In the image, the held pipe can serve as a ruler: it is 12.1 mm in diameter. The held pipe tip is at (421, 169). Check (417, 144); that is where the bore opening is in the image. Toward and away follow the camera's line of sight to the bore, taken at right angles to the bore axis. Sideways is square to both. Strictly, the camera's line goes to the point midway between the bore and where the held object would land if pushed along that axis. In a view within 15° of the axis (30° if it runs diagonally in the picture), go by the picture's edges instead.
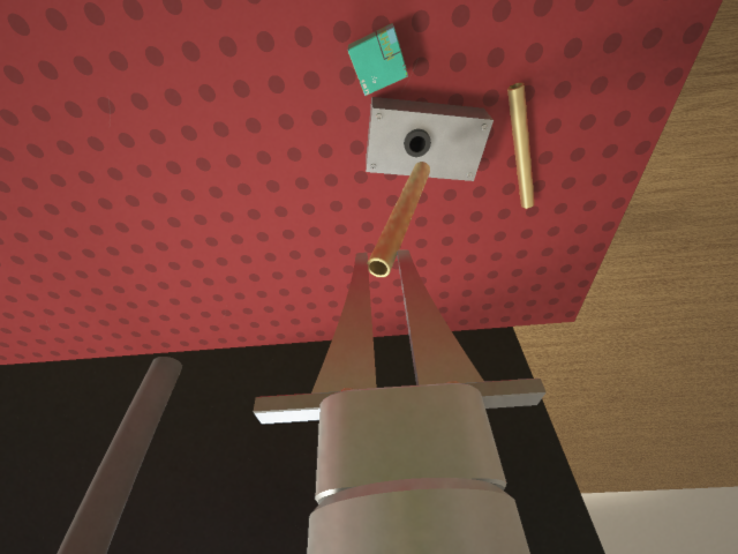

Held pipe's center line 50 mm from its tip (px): (406, 204)
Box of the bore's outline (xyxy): [409, 136, 425, 152]
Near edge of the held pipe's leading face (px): (419, 161)
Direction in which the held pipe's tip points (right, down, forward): [0.30, -0.65, 0.70]
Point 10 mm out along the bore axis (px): (419, 149)
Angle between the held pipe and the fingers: 20°
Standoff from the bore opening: 34.5 mm
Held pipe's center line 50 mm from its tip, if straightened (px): (432, 206)
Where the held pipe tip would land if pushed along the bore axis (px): (416, 150)
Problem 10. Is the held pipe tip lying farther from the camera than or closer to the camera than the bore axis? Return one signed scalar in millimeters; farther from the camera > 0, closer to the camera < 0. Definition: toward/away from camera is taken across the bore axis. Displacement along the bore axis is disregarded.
4.1
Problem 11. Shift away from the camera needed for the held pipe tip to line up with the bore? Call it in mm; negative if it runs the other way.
-4.1
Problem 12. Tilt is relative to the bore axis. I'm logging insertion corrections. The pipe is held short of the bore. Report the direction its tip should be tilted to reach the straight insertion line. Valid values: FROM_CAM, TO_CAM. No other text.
TO_CAM
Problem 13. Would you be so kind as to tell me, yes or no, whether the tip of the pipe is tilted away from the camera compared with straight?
Yes
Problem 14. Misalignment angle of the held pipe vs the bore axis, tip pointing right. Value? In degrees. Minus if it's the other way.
17
